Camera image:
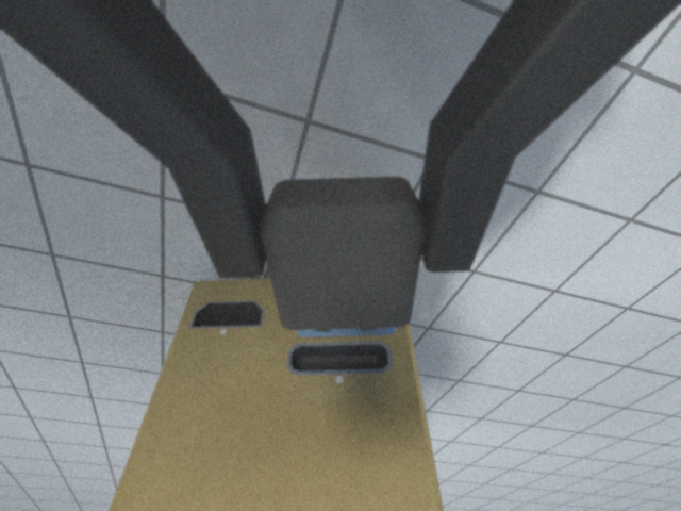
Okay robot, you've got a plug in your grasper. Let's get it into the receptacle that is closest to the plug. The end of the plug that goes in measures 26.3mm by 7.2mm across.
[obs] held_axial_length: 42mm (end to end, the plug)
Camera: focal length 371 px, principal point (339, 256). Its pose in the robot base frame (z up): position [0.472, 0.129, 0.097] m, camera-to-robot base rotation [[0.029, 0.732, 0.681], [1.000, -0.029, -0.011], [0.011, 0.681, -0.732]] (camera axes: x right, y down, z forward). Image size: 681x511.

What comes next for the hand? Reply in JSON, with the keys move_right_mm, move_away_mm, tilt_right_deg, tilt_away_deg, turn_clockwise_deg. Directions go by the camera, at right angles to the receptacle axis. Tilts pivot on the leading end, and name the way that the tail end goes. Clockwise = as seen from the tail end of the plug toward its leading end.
{"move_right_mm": -2.1, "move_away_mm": -3.5, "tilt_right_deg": 0, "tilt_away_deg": 0, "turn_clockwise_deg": 0}
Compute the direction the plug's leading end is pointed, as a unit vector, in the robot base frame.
[1.00, 0.00, 0.00]
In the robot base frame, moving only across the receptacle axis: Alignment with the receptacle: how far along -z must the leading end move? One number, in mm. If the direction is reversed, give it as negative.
-3.5
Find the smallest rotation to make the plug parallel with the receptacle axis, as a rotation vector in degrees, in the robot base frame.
[0, 0, 0]
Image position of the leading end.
(345, 325)
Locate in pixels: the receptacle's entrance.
(339, 357)
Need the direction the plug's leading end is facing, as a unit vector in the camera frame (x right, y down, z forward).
[0.03, 0.73, 0.68]
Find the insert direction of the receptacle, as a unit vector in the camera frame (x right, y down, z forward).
[0.03, 0.73, 0.68]
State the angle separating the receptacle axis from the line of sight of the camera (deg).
31.9°
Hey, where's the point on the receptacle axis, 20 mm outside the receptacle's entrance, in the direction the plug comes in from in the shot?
(337, 312)
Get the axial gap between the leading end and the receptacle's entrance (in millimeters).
10.0 mm
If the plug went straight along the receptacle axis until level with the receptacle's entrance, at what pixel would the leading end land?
(346, 346)
